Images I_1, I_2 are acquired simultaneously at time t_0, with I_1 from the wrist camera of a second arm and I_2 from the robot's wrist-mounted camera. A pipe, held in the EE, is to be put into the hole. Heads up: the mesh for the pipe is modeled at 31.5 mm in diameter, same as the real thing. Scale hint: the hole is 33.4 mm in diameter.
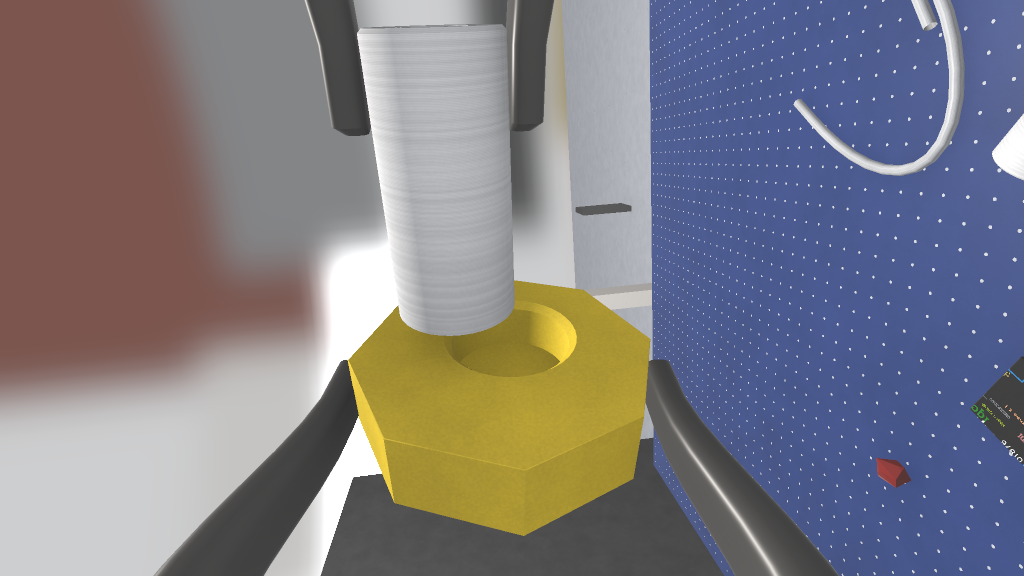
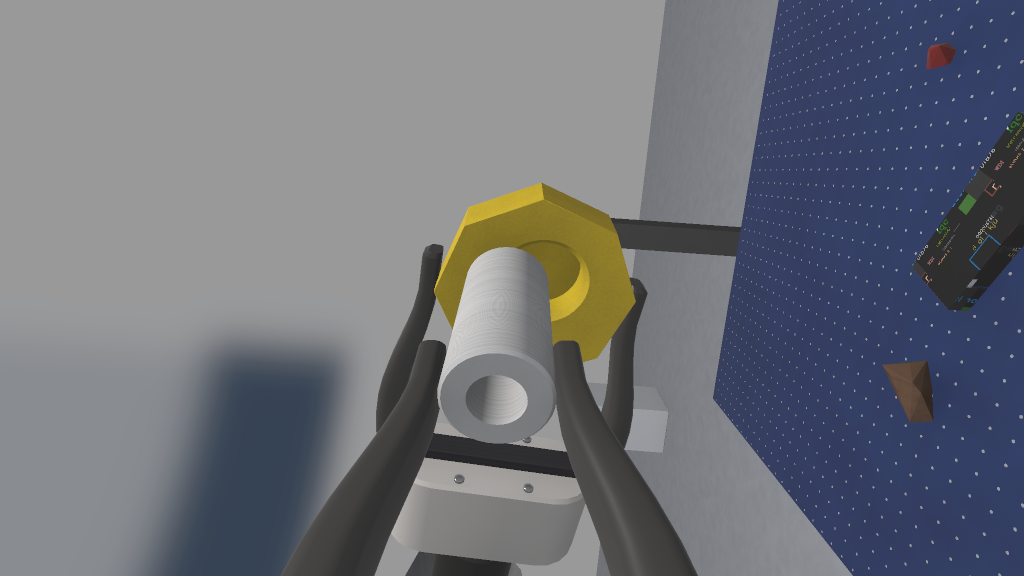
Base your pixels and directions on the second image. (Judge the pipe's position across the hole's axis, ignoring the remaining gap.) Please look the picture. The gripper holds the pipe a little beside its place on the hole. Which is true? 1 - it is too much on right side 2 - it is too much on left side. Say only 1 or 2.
2
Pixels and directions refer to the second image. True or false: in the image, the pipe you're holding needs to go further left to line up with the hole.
False
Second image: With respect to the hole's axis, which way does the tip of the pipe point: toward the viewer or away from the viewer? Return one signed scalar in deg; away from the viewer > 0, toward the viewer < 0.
+2
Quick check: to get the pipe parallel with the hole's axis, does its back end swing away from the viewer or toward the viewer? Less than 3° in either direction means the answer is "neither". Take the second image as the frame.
neither
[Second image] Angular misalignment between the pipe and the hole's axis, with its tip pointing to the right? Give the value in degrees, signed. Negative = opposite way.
+1
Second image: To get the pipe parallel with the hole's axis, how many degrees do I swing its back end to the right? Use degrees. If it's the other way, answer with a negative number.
+1
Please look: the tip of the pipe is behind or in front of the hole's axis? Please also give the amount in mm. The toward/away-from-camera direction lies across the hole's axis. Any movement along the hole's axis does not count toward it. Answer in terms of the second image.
in front, 4.3 mm
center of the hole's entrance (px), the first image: (510, 334)
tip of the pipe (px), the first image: (457, 304)
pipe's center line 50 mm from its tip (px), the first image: (440, 115)
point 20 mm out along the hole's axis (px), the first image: (510, 271)
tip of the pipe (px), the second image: (507, 285)
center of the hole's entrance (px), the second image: (542, 282)
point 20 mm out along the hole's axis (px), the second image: (545, 308)
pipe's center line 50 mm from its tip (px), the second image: (500, 360)
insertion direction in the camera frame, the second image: [0.00, -0.48, 0.88]
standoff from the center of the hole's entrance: 9.2 mm
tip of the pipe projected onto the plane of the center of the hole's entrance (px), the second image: (507, 274)
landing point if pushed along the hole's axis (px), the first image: (459, 331)
